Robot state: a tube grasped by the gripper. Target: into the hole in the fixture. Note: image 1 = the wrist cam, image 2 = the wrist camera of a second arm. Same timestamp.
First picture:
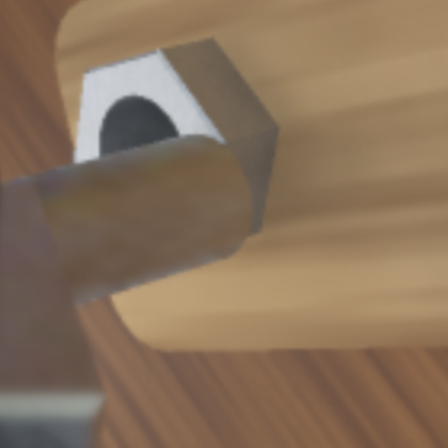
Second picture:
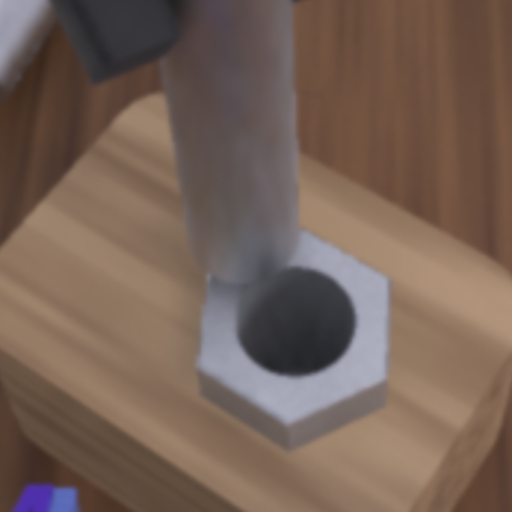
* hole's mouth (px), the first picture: x=141, y=158
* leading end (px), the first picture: x=203, y=197
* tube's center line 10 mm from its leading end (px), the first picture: x=127, y=218
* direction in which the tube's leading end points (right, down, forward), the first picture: [0.85, -0.21, 0.48]
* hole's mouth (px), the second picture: x=295, y=320
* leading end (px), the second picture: x=243, y=234
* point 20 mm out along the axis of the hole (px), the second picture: x=291, y=231
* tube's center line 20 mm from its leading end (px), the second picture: x=234, y=139
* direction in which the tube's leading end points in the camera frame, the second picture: [0.02, 0.58, 0.82]
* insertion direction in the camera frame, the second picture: [0.02, 0.58, 0.81]
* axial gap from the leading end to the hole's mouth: 2.4 mm
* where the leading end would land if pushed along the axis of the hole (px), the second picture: x=244, y=244
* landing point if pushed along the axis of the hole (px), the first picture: x=220, y=192
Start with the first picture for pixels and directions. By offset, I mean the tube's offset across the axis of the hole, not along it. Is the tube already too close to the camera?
Yes
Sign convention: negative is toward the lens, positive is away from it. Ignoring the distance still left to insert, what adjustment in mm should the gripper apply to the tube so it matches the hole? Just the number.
10.1
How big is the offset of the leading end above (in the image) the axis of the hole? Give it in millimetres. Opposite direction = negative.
-5.6
